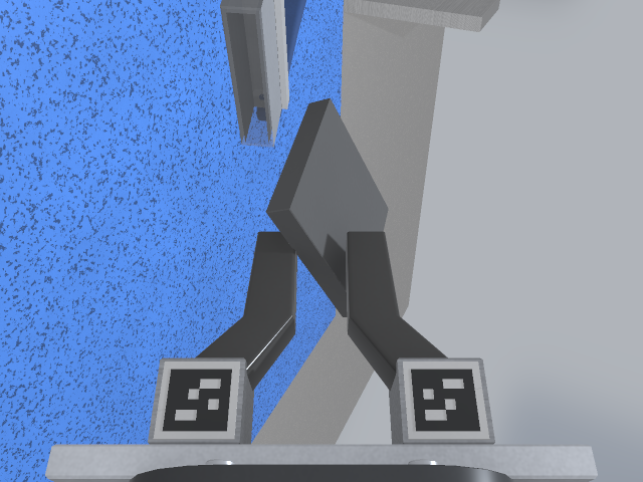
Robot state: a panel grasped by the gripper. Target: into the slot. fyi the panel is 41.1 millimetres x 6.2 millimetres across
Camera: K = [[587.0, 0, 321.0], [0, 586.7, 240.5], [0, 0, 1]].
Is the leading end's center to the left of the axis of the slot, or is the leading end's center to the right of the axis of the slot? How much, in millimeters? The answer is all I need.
Right, 29.6 mm

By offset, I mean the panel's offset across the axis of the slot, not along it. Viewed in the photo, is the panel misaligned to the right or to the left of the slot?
Right
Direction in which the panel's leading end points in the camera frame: [0.23, -0.76, 0.60]
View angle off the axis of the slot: 43°
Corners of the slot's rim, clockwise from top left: (226, 12), (255, 14), (268, 144), (245, 142)
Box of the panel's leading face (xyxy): [309, 97, 388, 210]

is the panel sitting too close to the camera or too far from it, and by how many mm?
too far from the camera, 15.9 mm

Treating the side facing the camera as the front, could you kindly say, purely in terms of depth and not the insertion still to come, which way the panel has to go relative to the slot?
Toward the front
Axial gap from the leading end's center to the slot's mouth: 3.9 mm
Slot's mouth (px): (249, 86)
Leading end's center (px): (351, 159)

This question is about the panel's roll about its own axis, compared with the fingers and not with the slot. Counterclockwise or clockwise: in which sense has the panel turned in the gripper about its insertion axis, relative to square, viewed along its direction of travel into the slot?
Counterclockwise

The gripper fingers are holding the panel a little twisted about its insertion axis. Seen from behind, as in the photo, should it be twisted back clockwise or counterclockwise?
Clockwise
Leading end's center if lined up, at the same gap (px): (247, 96)
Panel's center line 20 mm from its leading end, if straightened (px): (346, 217)
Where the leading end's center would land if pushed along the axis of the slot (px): (352, 148)

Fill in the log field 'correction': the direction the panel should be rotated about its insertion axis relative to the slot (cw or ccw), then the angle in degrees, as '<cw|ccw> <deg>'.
cw 27

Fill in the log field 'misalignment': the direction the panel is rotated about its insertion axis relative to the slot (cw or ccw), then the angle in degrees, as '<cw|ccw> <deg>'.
ccw 27

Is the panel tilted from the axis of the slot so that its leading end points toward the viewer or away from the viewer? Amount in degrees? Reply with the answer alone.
Away, 3°

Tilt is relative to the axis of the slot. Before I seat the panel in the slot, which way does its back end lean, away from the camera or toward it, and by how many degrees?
Toward the camera, by 3 degrees.
